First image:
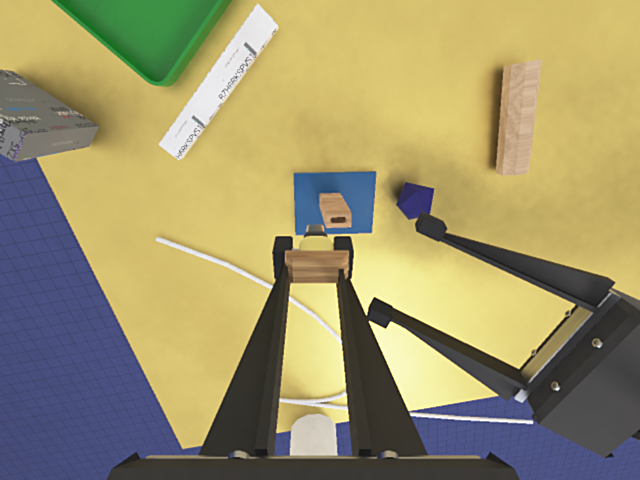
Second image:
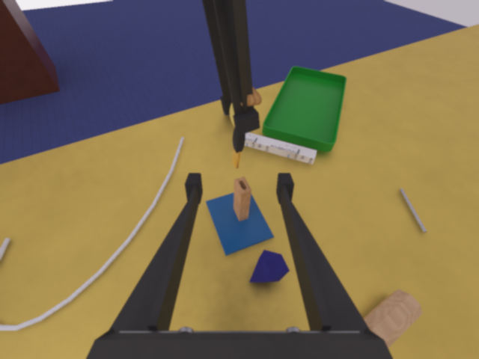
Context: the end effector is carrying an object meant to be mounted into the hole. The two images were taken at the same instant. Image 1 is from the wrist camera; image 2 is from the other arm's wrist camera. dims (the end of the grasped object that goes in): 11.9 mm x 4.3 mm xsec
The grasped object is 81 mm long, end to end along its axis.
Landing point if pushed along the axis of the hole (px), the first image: [314, 221]
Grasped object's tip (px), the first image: [315, 227]
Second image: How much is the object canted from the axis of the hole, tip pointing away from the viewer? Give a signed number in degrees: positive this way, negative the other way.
-6
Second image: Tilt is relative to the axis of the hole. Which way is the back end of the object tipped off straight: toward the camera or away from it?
The back end is tipped away from the camera.
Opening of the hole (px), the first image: [338, 220]
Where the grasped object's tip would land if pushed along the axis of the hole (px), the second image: [235, 171]
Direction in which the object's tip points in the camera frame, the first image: [0.00, -0.30, 0.95]
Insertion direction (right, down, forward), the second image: [-0.03, 0.62, 0.78]
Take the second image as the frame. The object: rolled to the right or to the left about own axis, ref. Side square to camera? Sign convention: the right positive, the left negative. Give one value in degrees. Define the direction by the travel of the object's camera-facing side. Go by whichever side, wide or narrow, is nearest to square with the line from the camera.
+26
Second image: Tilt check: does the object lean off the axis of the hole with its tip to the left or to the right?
Left
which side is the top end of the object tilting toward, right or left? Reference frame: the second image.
right
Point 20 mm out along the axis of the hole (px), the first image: [342, 229]
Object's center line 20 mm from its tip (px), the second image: [237, 149]
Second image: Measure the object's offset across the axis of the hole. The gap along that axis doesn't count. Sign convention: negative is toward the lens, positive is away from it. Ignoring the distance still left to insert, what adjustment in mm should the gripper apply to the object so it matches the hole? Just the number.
-16
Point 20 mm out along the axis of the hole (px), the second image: [243, 171]
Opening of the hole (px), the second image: [242, 184]
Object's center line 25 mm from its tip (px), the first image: [315, 237]
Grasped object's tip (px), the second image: [235, 164]
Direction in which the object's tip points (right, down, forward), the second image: [-0.10, 0.69, 0.71]
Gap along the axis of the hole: 11 mm
